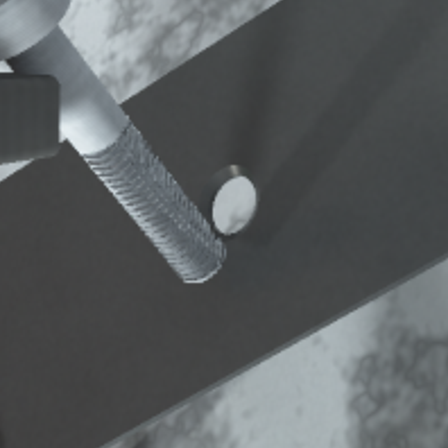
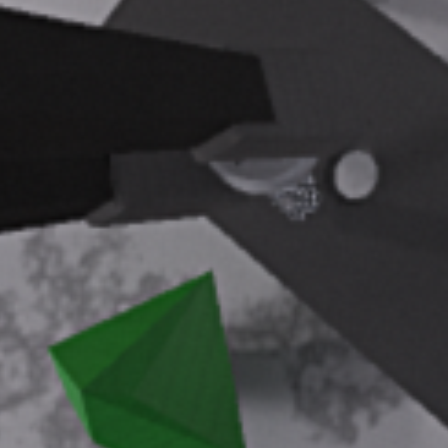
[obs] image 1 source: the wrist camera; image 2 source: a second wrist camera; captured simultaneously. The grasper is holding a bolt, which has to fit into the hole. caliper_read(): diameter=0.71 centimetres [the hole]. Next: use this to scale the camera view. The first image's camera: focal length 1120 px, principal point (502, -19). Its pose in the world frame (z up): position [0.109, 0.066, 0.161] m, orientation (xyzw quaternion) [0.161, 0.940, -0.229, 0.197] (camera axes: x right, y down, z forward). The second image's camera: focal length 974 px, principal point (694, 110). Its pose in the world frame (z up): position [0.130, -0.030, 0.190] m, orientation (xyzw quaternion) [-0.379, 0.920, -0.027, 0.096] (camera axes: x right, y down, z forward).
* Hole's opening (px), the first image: (227, 203)
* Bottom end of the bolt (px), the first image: (203, 262)
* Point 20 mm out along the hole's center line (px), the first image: (105, 164)
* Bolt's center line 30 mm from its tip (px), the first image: (63, 82)
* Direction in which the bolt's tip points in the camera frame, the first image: [0.30, 0.74, 0.60]
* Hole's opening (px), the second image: (352, 174)
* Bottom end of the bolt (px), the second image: (299, 199)
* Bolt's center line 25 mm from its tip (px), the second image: (279, 165)
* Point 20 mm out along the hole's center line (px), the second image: (273, 165)
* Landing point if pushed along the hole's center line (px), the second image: (310, 199)
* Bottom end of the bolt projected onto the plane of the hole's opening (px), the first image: (220, 266)

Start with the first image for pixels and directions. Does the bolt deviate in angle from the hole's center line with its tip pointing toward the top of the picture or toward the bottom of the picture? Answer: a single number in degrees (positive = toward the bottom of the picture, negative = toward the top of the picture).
26.4

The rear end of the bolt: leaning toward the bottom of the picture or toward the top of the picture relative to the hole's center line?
Up

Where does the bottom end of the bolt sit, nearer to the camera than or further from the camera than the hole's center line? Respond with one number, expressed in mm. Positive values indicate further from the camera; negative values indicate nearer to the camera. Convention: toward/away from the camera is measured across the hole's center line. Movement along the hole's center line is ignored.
-2.0

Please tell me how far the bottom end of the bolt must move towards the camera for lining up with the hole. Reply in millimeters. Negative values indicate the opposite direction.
-2.0
